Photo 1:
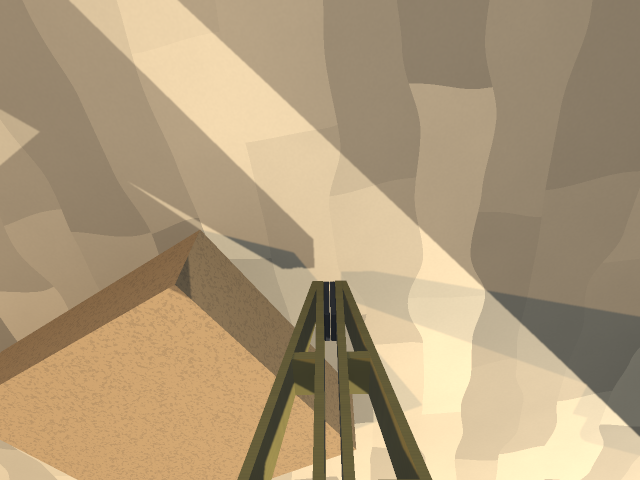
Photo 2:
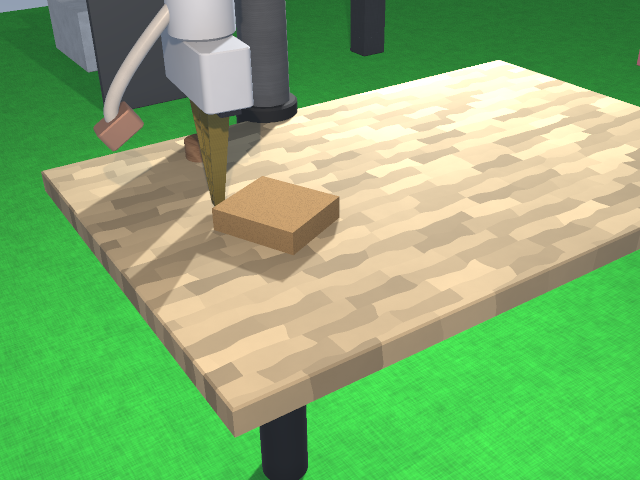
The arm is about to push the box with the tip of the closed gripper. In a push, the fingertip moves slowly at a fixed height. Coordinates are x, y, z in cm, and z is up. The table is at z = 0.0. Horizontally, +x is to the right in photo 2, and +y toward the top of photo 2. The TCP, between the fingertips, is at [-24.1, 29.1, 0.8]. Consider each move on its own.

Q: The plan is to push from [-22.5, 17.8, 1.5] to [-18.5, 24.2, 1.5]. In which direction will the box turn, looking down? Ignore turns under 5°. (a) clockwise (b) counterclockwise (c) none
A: c

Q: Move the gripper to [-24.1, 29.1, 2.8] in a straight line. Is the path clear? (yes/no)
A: yes

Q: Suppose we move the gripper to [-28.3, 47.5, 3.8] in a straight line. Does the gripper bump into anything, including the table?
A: No

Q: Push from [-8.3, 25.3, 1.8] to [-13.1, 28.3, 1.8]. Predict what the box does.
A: It slides, and turns counterclockwise by about 20° (seen from above).

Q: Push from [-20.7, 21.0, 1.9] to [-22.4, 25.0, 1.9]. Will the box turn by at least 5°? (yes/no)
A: yes

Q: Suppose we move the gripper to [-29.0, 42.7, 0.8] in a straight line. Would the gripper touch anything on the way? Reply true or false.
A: true

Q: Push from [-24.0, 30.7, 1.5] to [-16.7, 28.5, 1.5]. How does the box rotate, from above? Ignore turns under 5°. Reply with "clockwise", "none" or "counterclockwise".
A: clockwise

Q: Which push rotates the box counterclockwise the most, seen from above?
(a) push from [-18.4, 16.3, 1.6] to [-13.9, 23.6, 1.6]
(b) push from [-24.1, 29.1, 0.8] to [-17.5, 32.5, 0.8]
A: (a)

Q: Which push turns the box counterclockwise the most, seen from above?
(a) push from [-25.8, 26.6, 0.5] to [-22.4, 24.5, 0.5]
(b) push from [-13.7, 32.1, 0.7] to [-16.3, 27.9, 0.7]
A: (a)

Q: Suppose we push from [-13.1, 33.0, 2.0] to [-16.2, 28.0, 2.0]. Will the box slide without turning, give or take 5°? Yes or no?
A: Yes

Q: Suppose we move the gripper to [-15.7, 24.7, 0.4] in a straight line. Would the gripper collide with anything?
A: Yes

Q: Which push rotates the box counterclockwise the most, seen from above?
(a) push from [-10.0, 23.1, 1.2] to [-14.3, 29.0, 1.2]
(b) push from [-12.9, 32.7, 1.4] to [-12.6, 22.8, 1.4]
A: (a)

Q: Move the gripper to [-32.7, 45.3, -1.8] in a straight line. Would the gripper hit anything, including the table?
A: Yes
